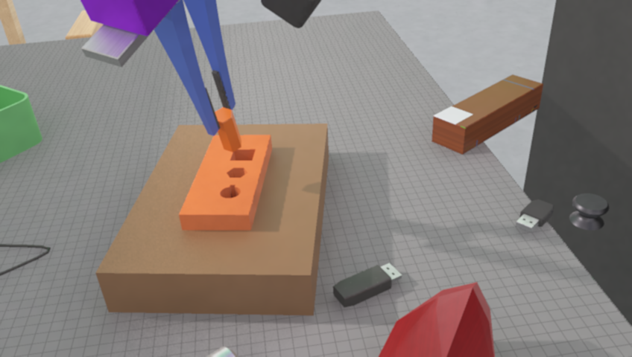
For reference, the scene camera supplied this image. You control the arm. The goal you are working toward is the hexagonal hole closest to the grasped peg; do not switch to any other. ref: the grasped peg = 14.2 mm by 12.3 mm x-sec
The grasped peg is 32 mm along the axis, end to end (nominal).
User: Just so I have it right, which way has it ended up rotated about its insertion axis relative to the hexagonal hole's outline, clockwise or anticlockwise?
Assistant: Clockwise

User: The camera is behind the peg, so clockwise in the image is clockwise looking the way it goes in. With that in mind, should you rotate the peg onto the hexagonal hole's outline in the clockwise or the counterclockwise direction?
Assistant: Rotate it in the counterclockwise direction.

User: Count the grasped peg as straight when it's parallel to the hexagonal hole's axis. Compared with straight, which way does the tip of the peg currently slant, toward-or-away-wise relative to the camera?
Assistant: Away from the camera

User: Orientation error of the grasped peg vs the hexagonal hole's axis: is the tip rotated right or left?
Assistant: right

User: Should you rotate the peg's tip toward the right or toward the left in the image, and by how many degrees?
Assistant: Toward the left, 7°
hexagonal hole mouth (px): [236, 172]
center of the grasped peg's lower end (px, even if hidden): [232, 144]
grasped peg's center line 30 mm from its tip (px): [223, 116]
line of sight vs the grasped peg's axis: 40°
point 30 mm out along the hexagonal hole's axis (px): [231, 136]
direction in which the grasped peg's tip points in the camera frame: [0.09, 0.57, 0.82]
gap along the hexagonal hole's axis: 23 mm
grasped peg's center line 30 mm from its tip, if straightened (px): [227, 106]
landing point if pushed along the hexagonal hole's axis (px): [236, 172]
